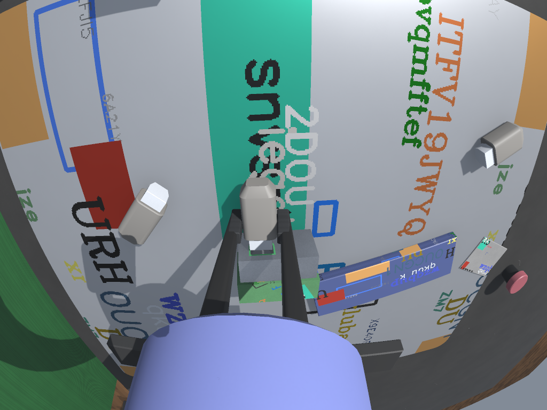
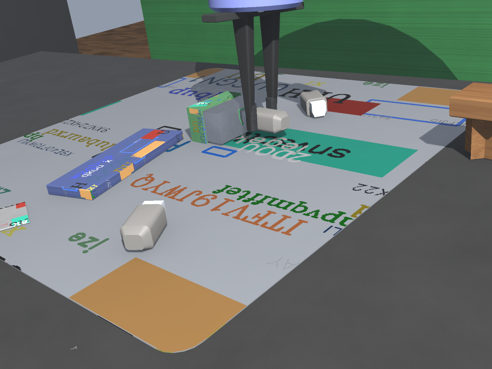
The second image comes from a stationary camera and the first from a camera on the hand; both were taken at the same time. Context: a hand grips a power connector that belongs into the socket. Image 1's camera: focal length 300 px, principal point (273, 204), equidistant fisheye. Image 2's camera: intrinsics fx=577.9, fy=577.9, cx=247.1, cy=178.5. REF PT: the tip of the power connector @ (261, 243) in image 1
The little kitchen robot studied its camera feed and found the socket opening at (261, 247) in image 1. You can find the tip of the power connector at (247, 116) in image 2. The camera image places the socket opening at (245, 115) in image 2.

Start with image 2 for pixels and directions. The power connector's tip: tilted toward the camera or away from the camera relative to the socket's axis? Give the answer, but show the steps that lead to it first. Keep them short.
Tip at (247, 116)
30 mm back along its center line: (271, 120)
If it were straight, that would be at (271, 120)
The difference has a component of 0.7 px away from the camera
At about 0.68 px/mm, that's 0.7 / 0.68 = 1.0 mm
Its rear end leans asin(1.0 / 30) = 2° that way, so its tip points toward the camera
=> Toward
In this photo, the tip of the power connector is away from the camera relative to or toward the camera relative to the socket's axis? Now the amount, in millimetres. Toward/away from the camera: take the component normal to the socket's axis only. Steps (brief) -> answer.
Image 2: tip at (247, 116), socket at (245, 115)
Image 1: tip at (261, 243), socket at (261, 247)
Let g be the gap along the axis, d the offset away from image 2's camera, and s the offset downward in image 2
s ≈ 1.1 mm
In image 2 it looks 1.8 mm out along the axis: 0.75 g + 0.66 d = 1.8
In image 1 it looks 0.0 mm across the axis (right is positive): -0.93 d + 0.37 s = 0.0
Solving: g = 2.0 mm, d = 0.4 mm
=> Away, 0.4 mm
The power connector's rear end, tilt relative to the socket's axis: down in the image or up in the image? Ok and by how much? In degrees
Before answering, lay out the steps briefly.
Tip at (247, 116)
30 mm back along its center line: (271, 120)
If it were straight, that would be at (271, 120)
The difference has a component of 0.1 px down in the image
At about 1.09 px/mm, that's 0.1 / 1.09 = 0.1 mm
Its rear end leans asin(0.1 / 30) = 0° that way
=> 0 degrees
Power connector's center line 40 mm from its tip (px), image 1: (257, 190)
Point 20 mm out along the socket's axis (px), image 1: (260, 222)
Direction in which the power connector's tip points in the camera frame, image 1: [0.03, 0.86, 0.52]
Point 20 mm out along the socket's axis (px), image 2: (261, 117)
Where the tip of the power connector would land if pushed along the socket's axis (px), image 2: (245, 116)
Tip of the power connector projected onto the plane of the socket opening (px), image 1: (261, 245)
